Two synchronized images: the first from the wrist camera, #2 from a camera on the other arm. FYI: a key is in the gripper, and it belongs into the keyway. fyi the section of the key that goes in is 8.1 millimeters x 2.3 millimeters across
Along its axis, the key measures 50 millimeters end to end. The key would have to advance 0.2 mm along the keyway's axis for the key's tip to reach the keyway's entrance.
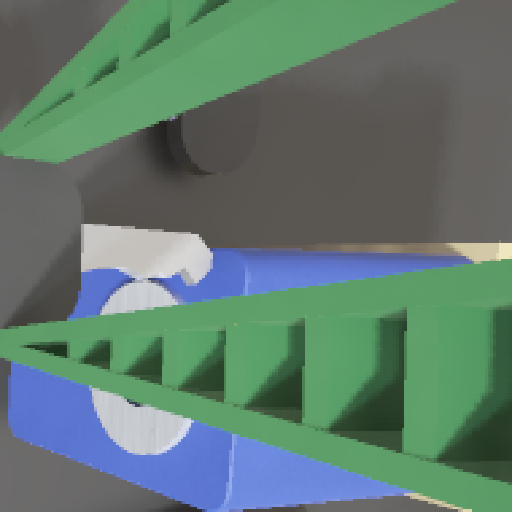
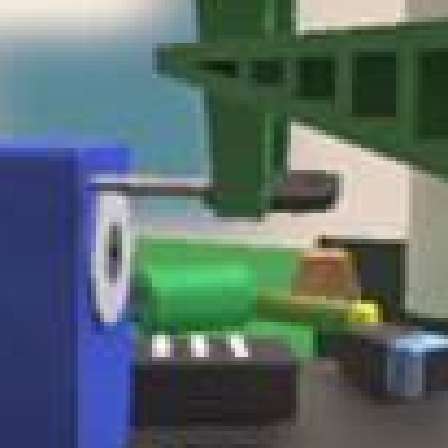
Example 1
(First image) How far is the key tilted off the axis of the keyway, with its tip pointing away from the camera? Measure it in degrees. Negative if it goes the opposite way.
-1
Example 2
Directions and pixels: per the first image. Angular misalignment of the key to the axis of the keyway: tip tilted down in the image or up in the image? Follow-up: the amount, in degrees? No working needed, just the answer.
Down, 3°
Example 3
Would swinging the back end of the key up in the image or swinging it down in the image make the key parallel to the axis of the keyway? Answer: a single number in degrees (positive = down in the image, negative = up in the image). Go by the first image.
3
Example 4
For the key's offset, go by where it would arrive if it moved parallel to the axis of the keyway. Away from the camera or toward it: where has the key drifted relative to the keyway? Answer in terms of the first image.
Toward it
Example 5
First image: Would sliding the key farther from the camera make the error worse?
No
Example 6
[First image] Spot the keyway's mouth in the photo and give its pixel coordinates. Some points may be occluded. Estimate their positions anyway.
[137, 368]
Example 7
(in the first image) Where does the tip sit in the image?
[207, 261]
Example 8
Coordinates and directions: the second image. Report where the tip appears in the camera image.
[90, 183]
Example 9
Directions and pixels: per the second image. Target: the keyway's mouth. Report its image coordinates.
[114, 252]
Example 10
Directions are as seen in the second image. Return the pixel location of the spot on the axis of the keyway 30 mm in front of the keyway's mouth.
[248, 257]
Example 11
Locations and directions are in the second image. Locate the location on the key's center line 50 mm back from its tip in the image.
[339, 191]
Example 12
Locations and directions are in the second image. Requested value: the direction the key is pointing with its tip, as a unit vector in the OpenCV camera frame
[-0.93, -0.01, 0.37]
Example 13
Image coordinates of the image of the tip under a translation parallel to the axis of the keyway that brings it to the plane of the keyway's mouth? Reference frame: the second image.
[89, 183]
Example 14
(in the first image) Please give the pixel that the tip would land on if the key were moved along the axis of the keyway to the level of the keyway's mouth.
[208, 261]
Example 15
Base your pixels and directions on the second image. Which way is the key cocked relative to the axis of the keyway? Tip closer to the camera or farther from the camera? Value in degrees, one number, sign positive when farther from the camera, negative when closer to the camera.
3
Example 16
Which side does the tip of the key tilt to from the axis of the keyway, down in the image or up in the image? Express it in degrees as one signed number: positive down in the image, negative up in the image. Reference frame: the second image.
-1
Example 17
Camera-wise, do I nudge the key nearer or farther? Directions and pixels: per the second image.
farther
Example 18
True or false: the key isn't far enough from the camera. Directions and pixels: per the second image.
True
